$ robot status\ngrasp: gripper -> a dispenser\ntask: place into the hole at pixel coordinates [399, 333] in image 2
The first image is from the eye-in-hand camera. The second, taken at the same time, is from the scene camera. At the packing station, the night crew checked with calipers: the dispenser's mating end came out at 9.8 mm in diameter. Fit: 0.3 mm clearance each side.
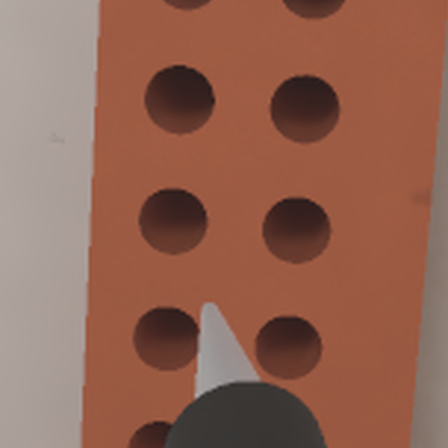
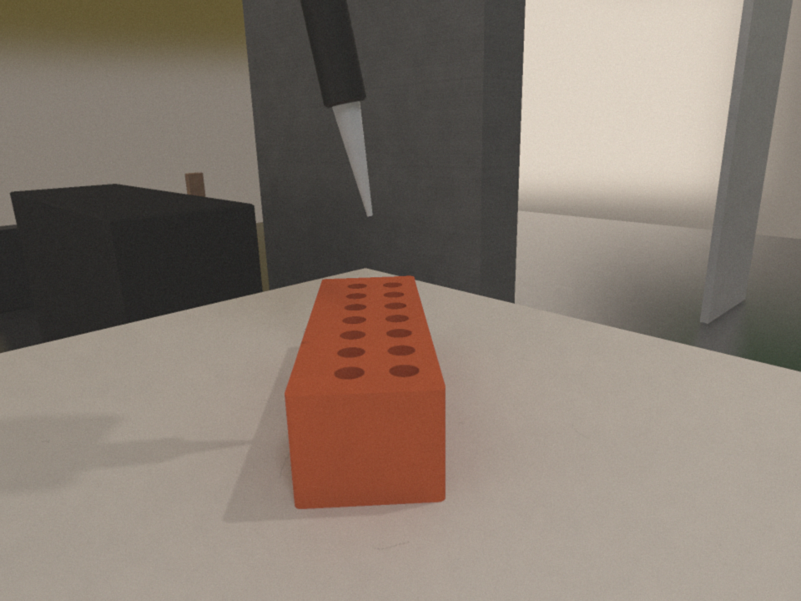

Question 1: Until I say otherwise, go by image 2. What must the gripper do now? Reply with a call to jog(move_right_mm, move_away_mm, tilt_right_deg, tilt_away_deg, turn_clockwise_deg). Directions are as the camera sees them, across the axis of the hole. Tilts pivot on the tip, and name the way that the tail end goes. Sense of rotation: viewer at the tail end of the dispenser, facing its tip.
jog(9.8, 4.2, 10, 1, 0)
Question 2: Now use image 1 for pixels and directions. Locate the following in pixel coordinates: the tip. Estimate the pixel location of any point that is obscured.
(209, 310)
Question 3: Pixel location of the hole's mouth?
(173, 221)
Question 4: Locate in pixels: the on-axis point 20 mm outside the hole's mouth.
(155, 263)
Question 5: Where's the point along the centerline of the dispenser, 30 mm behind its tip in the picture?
(233, 411)
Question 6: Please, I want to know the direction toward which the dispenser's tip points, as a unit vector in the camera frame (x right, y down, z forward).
[-0.17, -0.20, 0.96]
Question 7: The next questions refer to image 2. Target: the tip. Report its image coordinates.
(370, 215)
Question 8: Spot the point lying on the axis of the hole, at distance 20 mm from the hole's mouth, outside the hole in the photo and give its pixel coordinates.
(397, 285)
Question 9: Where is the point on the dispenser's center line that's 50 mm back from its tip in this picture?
(339, 73)
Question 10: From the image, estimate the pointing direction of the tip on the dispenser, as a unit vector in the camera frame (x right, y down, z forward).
[0.19, 0.93, 0.30]
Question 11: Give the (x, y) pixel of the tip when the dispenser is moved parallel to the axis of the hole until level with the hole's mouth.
(374, 337)
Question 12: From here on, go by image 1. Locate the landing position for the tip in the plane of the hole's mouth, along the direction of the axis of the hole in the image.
(240, 200)
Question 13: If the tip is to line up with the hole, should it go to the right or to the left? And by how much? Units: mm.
Left, 8.4 mm
